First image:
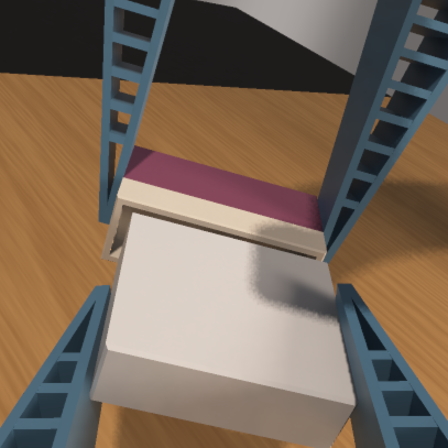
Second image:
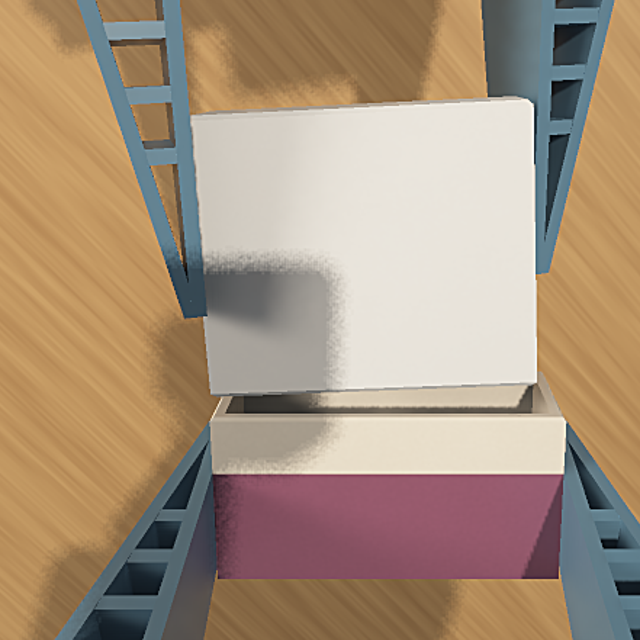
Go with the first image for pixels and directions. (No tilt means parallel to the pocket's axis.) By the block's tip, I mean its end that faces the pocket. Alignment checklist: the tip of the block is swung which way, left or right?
left
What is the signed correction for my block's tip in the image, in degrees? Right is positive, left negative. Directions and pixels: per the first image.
2°
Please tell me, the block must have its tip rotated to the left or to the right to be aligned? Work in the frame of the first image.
To the right.
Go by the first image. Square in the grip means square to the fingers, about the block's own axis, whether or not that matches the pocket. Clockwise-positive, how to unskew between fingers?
-18°
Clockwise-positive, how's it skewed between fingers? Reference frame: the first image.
+18°
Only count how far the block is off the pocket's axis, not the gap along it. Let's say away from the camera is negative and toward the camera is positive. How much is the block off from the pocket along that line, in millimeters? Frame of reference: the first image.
+2.0 mm
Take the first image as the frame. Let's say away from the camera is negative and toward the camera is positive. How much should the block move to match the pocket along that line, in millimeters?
-2.0 mm
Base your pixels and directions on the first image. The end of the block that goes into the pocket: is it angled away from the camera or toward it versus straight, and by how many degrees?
Toward the camera, 2°
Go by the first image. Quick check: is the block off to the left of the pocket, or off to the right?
It's off to the right.
